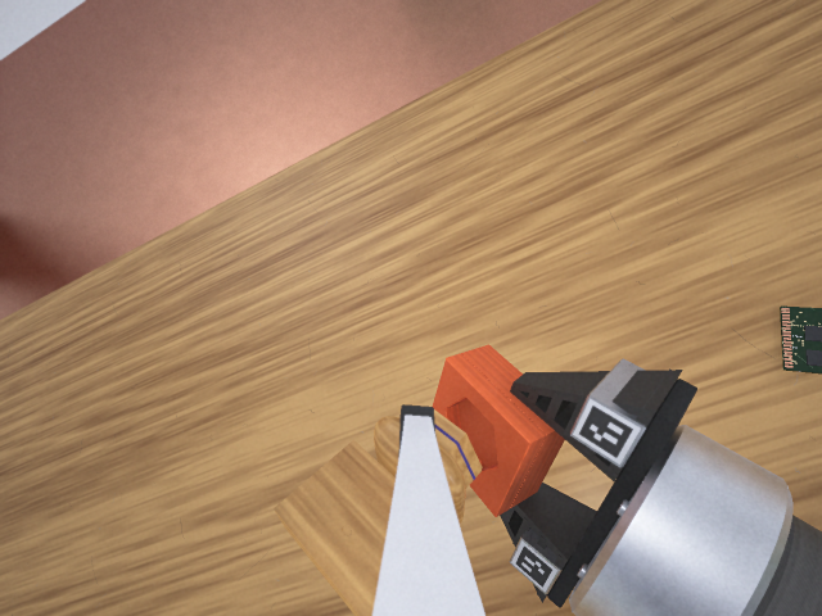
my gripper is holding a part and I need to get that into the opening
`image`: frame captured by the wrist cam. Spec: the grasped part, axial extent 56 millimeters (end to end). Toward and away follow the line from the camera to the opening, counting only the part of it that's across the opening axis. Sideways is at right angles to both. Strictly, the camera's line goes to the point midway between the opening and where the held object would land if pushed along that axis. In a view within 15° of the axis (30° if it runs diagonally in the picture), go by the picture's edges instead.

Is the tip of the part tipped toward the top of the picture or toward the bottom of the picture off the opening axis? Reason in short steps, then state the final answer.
Tip at (449, 441)
50 mm back along its center line: (338, 552)
If it were straight, that would be at (316, 500)
The difference has a component of 58.3 px toward the bottom of the picture
At about 3.67 px/mm, that's 58.3 / 3.67 = 15.9 mm
Its tail end leans asin(15.9 / 50) = 19° that way, so its tip points toward the top of the picture
Answer: up
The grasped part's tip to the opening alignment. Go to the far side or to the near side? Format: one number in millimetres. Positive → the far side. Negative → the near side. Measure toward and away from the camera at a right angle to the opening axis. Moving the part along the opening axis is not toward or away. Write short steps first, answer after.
Tip at (449, 441), opening at (469, 436)
Gap along the axis ≈ 13.7 mm
Pushed straight in, it lands at (477, 428)
Its miss has a component of 10.8 px to the near side
Scale that way ≈ 1.58 px/mm
Offset = 10.8 / 1.58 = 6.8 mm
Answer: 6.8
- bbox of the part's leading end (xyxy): [420, 409, 480, 471]
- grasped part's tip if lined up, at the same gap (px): (441, 449)
